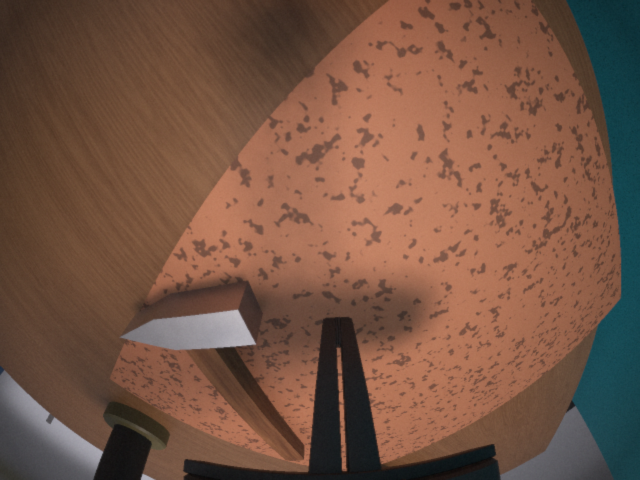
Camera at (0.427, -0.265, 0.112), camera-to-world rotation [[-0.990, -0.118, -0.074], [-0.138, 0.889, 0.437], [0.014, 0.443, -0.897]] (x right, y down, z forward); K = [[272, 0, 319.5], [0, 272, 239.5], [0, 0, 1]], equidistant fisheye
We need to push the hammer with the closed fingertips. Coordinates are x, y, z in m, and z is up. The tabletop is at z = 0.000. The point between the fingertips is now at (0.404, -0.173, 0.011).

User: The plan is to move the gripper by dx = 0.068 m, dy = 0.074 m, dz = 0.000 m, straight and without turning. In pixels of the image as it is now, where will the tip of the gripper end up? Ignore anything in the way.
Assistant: (219, 382)

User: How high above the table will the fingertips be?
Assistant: 0.011 m

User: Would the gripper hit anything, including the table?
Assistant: Yes.
